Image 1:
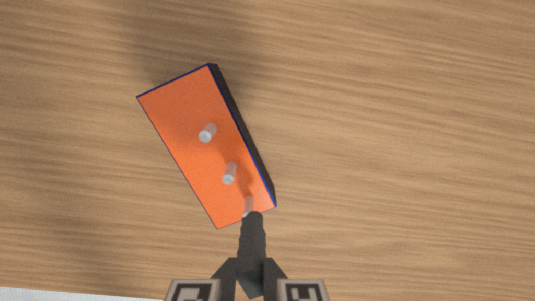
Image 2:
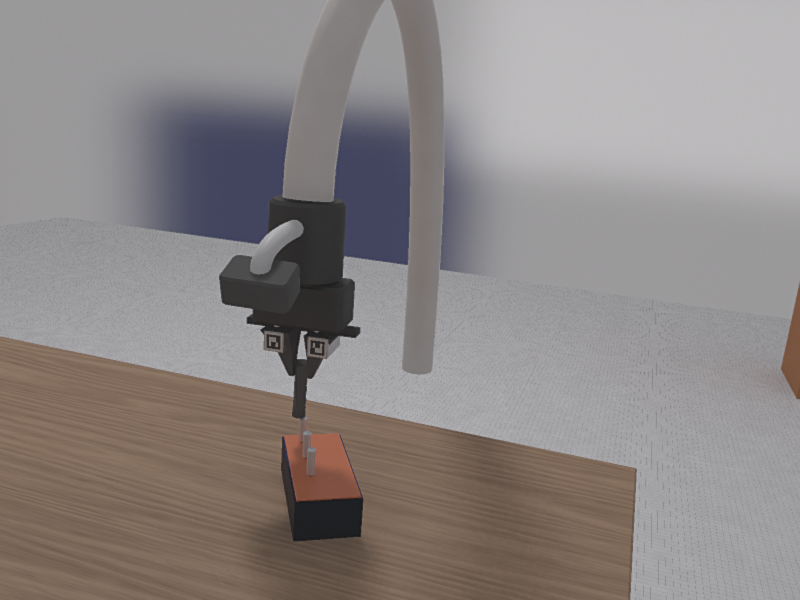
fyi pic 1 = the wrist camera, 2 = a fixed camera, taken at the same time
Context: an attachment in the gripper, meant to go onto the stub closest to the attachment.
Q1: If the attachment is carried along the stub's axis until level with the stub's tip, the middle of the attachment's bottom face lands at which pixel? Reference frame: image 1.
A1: (254, 217)
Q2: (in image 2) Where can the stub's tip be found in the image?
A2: (303, 416)
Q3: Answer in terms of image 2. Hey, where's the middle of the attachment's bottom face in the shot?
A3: (298, 415)
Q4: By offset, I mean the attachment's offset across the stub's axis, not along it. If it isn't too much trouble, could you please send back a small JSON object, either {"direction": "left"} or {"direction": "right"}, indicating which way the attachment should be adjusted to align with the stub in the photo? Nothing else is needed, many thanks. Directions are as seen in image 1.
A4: {"direction": "left"}
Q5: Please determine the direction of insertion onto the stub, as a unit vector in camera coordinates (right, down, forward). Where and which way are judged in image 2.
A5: [-0.07, 0.97, 0.25]
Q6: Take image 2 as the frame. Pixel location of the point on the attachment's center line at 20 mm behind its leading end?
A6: (299, 394)
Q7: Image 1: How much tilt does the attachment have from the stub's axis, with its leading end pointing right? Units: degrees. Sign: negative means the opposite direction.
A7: 1
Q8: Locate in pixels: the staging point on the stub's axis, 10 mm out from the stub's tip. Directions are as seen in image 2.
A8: (304, 405)
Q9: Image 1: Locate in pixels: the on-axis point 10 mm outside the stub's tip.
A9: (247, 228)
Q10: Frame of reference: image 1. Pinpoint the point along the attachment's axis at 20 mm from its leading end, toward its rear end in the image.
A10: (253, 239)
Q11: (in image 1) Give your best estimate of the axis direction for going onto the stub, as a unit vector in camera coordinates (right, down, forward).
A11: [-0.04, -0.33, 0.94]
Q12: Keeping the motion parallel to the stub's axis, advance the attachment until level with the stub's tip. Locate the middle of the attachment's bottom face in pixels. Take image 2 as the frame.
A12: (298, 416)
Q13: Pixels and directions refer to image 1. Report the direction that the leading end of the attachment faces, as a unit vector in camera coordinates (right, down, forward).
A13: [-0.02, -0.34, 0.94]
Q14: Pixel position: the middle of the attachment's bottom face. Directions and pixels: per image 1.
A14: (254, 217)
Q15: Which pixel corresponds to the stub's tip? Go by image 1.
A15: (247, 218)
